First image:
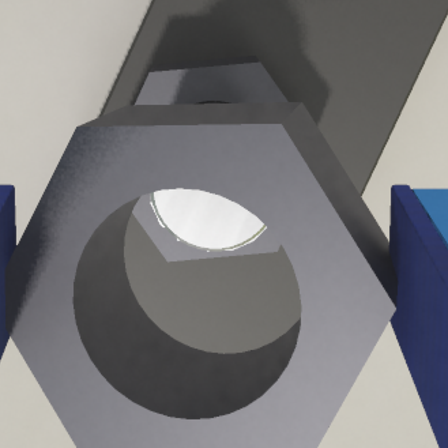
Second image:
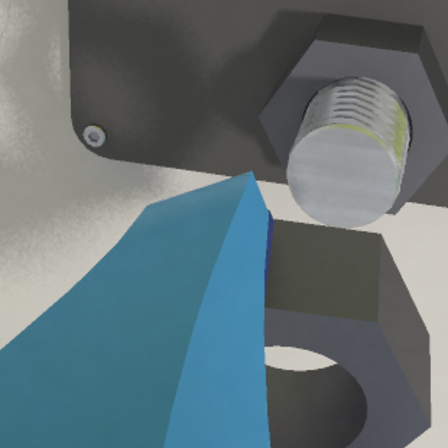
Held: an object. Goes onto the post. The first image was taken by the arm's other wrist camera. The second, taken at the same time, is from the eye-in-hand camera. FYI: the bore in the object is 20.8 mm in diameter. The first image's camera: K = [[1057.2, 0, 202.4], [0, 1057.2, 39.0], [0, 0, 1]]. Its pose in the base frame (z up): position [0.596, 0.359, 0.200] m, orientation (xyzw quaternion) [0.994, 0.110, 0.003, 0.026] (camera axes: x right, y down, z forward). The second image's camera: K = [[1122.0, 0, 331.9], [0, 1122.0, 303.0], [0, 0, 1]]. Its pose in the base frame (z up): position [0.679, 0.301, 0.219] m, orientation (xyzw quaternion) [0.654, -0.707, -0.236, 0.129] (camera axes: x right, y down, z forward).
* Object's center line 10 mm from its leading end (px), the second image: (288, 367)
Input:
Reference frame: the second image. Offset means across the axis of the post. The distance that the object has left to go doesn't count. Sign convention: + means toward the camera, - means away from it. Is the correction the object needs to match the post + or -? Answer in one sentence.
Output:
The correction is +.
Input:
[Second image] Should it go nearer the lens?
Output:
Yes
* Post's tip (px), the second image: (342, 178)
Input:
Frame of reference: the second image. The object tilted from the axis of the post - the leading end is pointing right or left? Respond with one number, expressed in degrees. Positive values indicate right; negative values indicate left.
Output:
-7
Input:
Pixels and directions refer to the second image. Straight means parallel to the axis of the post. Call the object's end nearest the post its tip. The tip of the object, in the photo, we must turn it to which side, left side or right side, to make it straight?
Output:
right
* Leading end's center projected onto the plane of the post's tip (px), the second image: (335, 181)
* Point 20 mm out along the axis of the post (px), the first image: (217, 217)
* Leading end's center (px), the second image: (294, 315)
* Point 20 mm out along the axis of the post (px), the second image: (327, 232)
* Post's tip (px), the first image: (215, 187)
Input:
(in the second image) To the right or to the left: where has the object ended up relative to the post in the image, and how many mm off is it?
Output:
To the left, 1.1 mm
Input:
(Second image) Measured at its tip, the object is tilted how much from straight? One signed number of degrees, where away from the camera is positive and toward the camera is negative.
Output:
-9°
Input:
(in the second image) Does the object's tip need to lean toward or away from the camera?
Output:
It needs to lean away from the camera.
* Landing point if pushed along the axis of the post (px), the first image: (214, 178)
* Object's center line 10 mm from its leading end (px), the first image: (200, 282)
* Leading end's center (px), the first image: (219, 255)
